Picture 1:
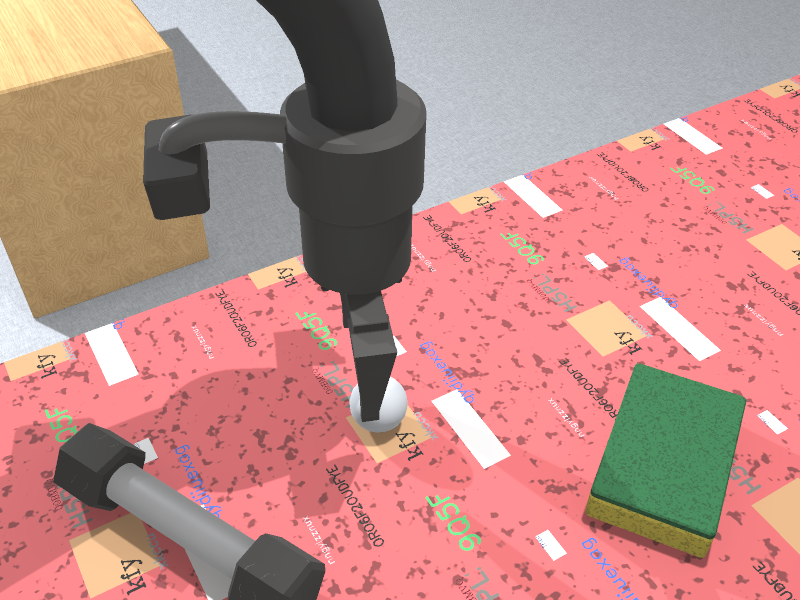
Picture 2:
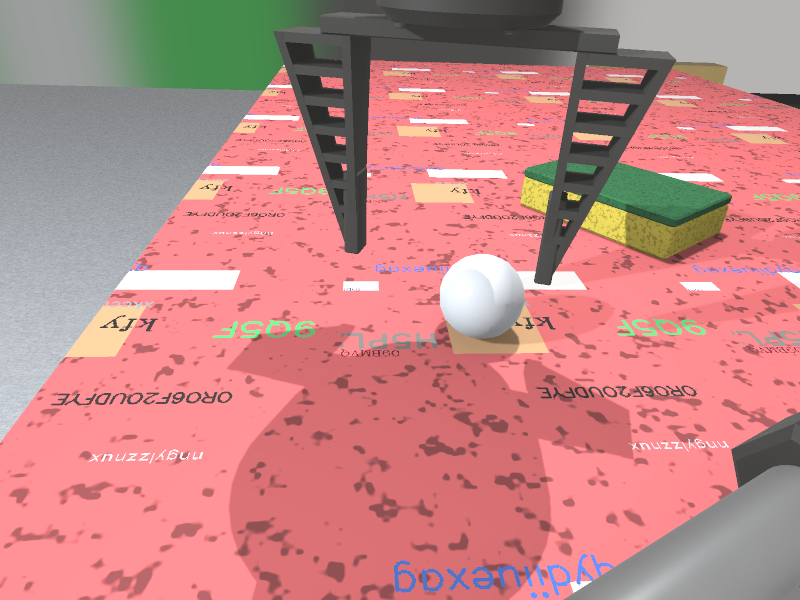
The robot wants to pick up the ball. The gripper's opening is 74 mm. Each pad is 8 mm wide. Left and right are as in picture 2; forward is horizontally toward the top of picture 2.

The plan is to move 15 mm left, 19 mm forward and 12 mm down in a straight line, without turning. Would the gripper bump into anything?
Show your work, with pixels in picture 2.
Path of the gripper's tip: (445, 263) to (408, 267)
Height above the table: 37 mm to 24 mm
After 11 mm, a finger hits the ball at (515, 273).
Answer: Yes
